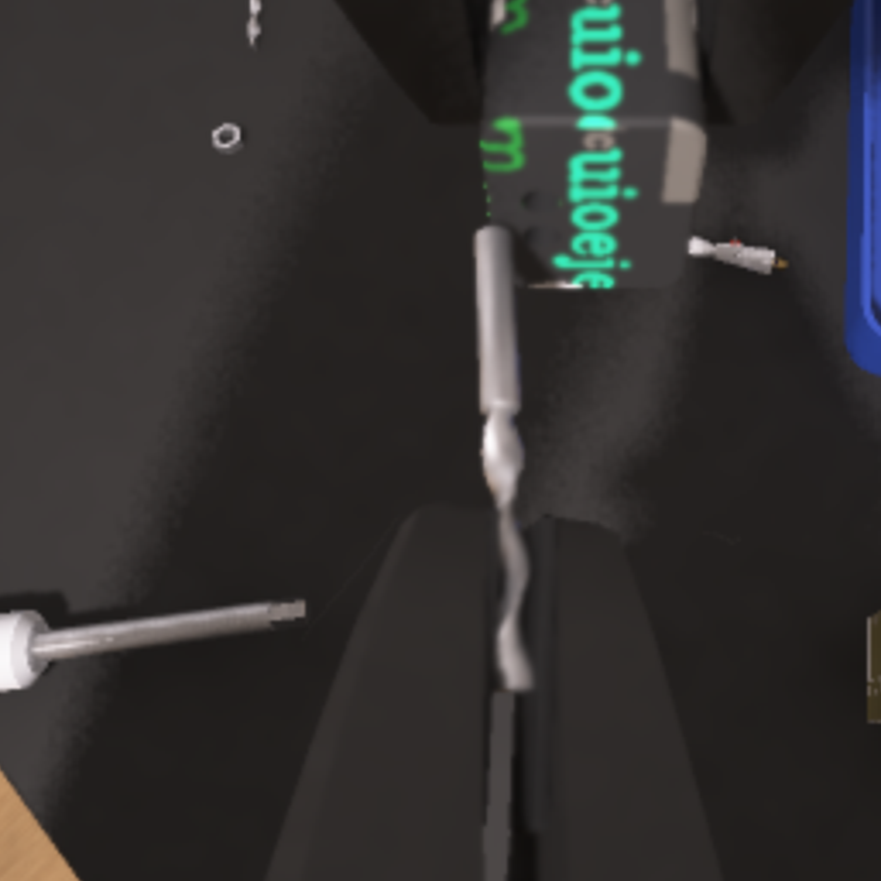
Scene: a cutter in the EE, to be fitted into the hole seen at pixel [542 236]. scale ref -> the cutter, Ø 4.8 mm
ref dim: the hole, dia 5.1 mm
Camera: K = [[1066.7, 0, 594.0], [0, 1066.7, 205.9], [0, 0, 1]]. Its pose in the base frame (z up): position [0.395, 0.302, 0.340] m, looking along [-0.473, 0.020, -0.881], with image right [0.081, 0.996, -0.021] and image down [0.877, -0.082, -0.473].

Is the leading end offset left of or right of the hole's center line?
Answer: Left
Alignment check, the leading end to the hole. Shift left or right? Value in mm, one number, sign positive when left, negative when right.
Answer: -6.5
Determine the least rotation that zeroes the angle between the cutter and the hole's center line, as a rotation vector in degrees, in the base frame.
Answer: [0, -2, -5]
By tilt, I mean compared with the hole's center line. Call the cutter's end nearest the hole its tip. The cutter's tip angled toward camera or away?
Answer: toward
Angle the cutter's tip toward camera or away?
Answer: away
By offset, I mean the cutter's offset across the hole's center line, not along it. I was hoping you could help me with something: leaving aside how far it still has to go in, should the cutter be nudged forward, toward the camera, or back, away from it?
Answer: back
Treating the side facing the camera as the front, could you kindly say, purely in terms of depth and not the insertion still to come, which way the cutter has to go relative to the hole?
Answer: Toward the back
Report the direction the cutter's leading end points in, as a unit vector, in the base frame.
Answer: [-1.00, -0.01, -0.07]
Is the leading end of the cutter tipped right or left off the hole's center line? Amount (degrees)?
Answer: 5 degrees left
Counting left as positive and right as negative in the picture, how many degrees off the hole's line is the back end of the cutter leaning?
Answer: -5°
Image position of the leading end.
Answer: x=493, y=233
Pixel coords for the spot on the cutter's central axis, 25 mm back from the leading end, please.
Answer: x=501, y=412
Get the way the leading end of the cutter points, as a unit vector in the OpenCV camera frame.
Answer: [-0.09, -0.84, 0.53]
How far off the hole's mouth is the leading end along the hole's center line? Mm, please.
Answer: 1.4 mm
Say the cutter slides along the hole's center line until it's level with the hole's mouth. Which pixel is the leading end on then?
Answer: x=493, y=224
